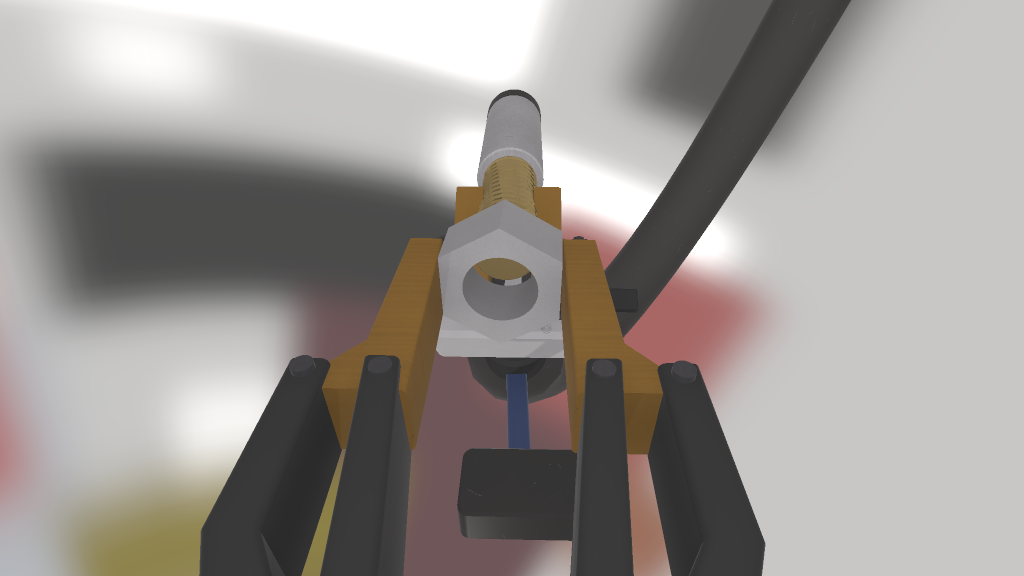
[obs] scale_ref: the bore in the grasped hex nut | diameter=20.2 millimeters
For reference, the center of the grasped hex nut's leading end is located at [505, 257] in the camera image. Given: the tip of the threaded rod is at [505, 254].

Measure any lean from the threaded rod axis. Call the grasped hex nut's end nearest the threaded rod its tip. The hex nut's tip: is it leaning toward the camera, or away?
away
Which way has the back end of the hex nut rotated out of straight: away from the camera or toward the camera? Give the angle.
Toward the camera, 2°
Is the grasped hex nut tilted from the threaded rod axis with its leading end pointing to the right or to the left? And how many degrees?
right, 3°
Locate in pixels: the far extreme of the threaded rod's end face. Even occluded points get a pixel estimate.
[504, 279]
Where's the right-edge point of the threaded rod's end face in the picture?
[536, 256]
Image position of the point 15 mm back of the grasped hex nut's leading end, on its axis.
[500, 286]
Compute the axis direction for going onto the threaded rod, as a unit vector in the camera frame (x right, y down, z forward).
[0.02, -0.60, 0.80]
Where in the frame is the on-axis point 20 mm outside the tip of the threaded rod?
[503, 296]
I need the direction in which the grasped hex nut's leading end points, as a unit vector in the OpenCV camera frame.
[0.07, -0.57, 0.82]
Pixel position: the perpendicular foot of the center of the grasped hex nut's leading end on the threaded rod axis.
[505, 257]
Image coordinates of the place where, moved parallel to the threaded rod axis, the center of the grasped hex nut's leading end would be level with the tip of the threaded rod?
[505, 254]
